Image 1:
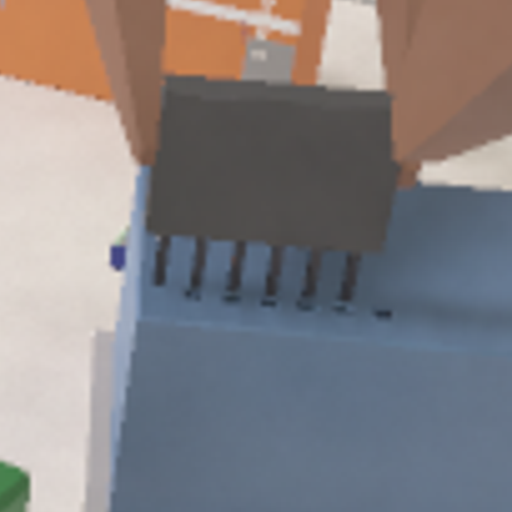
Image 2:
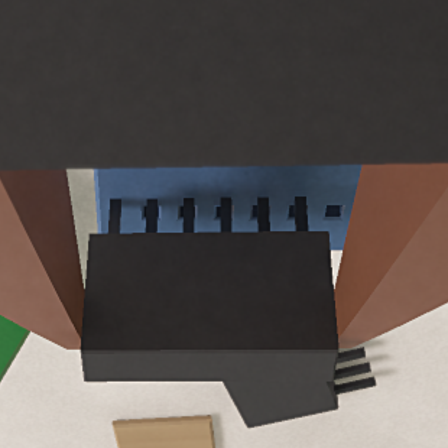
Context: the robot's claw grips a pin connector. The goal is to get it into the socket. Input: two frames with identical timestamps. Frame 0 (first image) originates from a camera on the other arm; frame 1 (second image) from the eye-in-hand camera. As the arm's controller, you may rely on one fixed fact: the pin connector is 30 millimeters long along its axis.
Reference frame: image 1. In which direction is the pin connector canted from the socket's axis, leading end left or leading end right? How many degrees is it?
0°

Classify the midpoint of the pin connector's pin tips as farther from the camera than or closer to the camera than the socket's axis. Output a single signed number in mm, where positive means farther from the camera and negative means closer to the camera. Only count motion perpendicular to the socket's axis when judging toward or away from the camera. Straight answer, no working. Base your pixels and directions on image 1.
1.5

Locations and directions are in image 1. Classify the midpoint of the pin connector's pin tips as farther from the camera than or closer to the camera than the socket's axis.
farther

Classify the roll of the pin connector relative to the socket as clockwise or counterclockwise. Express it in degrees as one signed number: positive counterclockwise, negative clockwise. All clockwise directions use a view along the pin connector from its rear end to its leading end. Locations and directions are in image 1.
1

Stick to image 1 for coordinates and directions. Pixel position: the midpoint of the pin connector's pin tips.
(251, 291)

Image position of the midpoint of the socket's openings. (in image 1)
(288, 303)

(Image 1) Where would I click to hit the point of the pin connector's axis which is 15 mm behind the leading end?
(268, 193)

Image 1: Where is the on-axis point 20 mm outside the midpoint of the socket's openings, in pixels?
(313, 170)

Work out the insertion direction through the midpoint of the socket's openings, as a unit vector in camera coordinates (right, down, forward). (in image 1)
[-0.04, 0.82, 0.57]

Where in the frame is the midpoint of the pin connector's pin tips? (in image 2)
(207, 202)

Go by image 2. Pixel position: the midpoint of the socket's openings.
(241, 212)

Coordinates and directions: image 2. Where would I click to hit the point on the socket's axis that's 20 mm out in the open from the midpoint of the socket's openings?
(244, 320)

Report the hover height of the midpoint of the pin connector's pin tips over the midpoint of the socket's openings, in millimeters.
0.1

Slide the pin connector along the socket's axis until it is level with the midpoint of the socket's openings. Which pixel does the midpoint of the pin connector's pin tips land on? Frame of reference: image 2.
(207, 201)

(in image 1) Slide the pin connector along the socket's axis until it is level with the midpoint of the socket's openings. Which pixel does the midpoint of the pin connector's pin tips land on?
(251, 292)
